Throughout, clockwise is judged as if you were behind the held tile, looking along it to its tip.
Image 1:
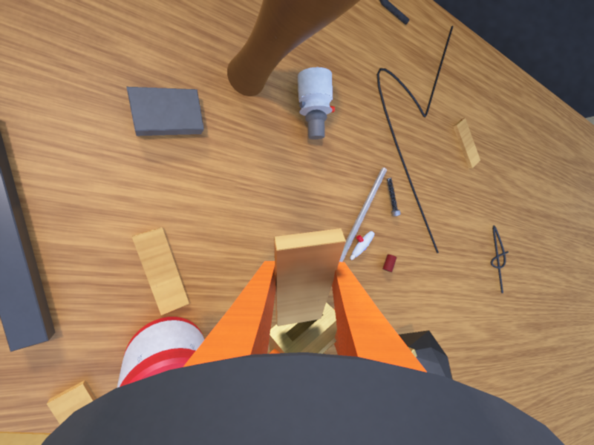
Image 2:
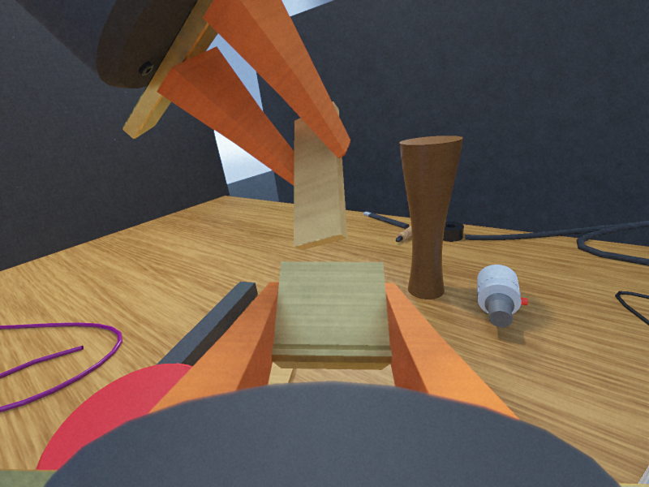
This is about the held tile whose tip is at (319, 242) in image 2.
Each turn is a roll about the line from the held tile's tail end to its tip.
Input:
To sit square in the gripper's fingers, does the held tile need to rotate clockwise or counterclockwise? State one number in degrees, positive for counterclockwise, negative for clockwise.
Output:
-12
